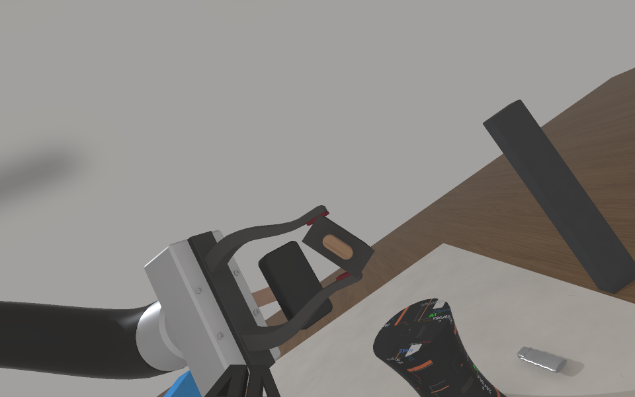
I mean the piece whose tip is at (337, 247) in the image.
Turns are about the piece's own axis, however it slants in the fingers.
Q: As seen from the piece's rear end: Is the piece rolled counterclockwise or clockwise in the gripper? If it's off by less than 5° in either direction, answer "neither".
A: clockwise
